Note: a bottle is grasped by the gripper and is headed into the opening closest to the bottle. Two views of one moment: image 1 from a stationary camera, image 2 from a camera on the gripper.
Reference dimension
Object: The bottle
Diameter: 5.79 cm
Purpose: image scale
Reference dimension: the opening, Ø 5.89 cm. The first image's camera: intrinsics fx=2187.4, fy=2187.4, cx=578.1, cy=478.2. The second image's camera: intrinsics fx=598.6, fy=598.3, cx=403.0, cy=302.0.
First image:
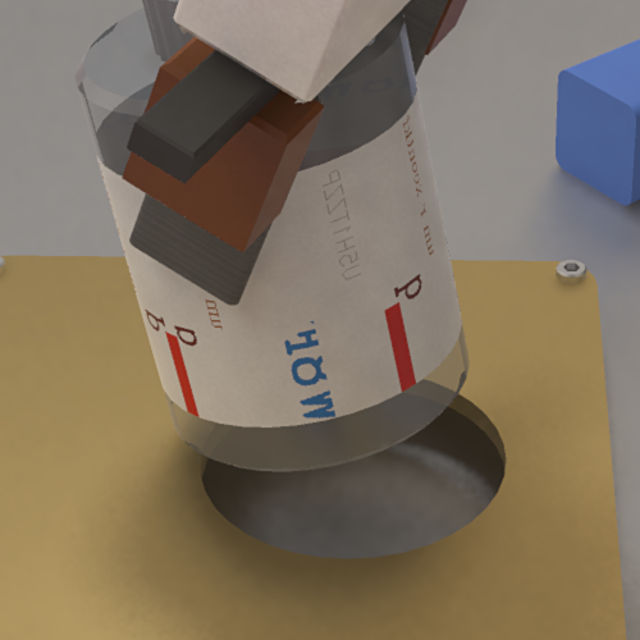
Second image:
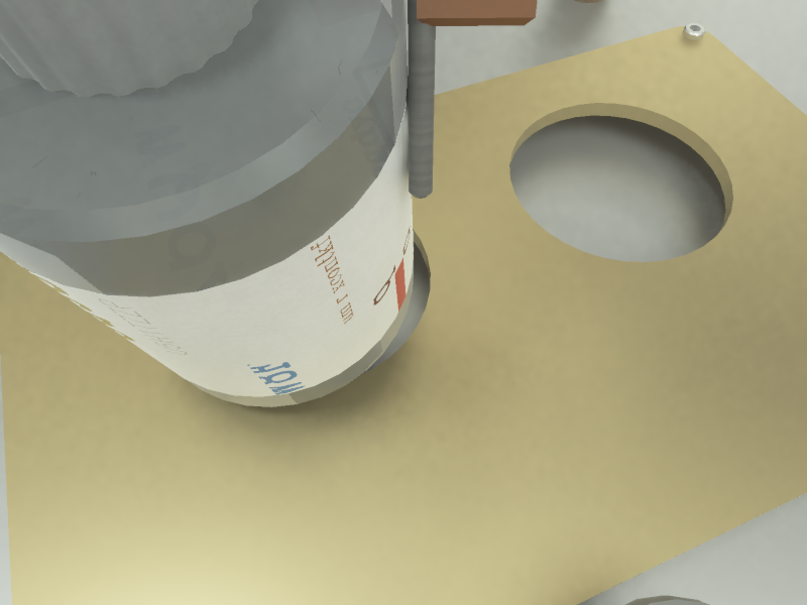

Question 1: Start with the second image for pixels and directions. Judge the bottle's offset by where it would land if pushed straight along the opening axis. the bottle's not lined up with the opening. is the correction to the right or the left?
to the right

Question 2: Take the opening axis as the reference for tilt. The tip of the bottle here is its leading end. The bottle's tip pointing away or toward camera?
away

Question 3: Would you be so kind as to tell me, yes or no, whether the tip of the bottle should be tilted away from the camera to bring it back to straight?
No

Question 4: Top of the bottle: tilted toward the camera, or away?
Toward

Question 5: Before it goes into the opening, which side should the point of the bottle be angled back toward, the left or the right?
It should be angled back toward the left.

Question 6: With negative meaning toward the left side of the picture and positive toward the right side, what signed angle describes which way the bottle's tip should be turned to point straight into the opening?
-4°

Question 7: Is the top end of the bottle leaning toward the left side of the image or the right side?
Left side

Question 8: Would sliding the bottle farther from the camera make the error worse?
No

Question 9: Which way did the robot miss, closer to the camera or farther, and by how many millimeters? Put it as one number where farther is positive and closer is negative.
-6.4 mm
